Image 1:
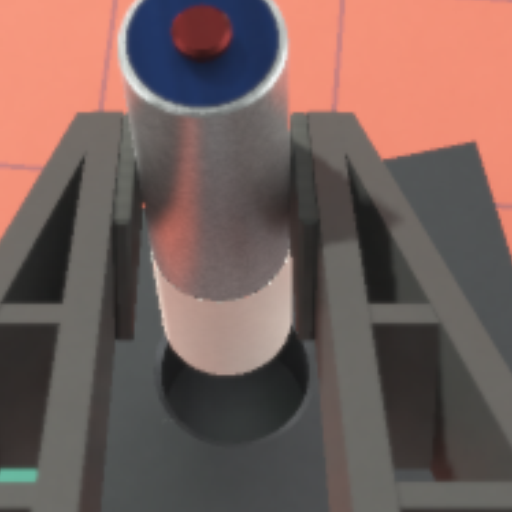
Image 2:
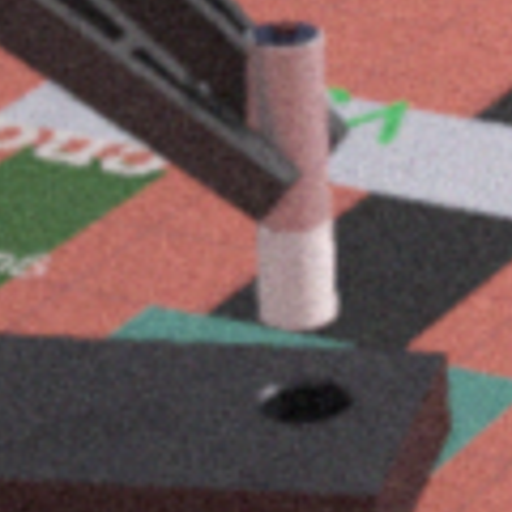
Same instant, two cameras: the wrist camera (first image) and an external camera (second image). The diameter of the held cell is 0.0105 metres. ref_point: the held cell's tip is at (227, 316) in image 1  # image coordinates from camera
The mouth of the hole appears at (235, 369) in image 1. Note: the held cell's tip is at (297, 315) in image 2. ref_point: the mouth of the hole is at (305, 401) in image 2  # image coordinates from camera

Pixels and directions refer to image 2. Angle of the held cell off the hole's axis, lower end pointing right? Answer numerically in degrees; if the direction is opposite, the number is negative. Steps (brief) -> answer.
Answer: Lower end at (297, 315)
30 mm back along its center line: (288, 124)
If it were straight, that would be at (279, 125)
The difference has a component of 9.1 px right
At about 7.28 px/mm, that's 9.1 / 7.28 = 1.2 mm
Its back end leans asin(1.2 / 30) = 2° that way, so its lower end points left
So: -2
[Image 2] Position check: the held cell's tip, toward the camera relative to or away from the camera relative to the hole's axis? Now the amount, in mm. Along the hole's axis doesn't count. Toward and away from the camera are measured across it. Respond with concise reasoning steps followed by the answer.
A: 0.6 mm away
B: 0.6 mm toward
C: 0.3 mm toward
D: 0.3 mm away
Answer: Image 2: lower end at (297, 315), hole at (305, 401)
Image 1: lower end at (227, 316), hole at (235, 369)
Let g be the gap along the axis, d the offset away from image 2's camera, and s the offset to the right in image 2
s ≈ 0.1 mm
In image 2 it looks 12.4 mm out along the axis: 0.89 g + 0.46 d = 12.4
In image 1 it looks -0.6 mm across the axis (right is positive): -0.88 d - 0.48 s = -0.6
Solving: g = 13.6 mm, d = 0.6 mm
So: A
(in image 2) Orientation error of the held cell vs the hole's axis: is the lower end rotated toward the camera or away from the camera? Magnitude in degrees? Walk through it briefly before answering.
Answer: Lower end at (297, 315)
30 mm back along its center line: (288, 124)
If it were straight, that would be at (279, 125)
The difference has a component of 0.8 px away from the camera
At about 2.85 px/mm, that's 0.8 / 2.85 = 0.3 mm
Its back end leans asin(0.3 / 30) = 1° that way, so its lower end points toward the camera
So: 1° toward
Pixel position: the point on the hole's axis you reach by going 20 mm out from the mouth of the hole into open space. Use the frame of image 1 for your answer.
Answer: (234, 284)
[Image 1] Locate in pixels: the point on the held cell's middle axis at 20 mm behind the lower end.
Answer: (217, 209)
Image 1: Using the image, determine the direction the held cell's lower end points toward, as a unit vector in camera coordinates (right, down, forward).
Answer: [0.04, 0.46, 0.89]
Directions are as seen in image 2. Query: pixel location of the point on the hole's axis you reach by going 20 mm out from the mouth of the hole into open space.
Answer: (293, 278)
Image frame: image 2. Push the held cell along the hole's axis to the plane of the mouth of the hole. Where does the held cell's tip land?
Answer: (305, 399)
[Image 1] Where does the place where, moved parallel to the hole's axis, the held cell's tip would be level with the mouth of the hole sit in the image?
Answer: (228, 371)
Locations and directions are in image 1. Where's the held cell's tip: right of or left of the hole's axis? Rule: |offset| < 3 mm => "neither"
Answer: neither
